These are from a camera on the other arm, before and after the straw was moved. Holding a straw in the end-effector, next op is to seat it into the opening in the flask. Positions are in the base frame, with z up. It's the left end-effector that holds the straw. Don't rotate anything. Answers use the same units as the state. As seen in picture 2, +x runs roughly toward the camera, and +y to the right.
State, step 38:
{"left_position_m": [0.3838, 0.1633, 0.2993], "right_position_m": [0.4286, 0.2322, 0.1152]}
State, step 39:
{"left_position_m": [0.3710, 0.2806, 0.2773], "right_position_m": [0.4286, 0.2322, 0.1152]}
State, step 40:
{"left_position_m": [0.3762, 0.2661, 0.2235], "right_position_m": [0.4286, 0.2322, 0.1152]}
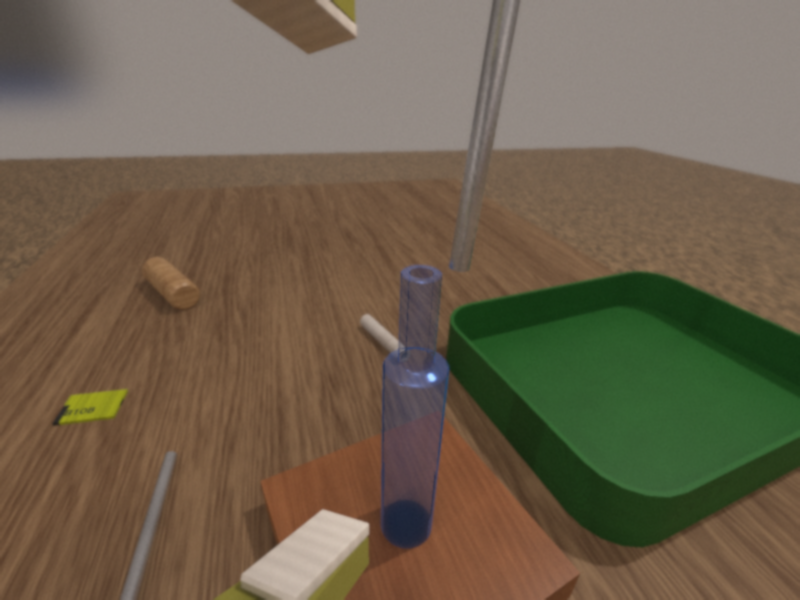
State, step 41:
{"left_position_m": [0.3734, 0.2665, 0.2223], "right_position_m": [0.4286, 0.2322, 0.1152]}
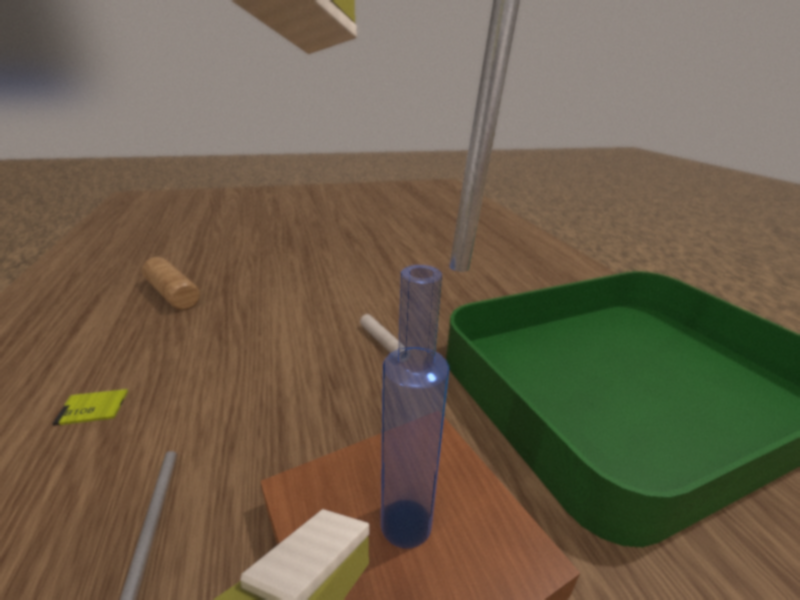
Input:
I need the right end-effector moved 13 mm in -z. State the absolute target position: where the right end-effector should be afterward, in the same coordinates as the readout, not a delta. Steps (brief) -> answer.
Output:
Now at [0.4286, 0.2322, 0.1152]
Move by [0.0000, 0.0000, -0.0130]
x: 0.4286 + 0.0000 = 0.4286
y: 0.2322 + 0.0000 = 0.2322
z: 0.1152 - 0.0130 = 0.1022
Answer: [0.4286, 0.2322, 0.1022]
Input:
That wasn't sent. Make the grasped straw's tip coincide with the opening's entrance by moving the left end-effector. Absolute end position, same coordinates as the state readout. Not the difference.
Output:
[0.3754, 0.2555, 0.2211]
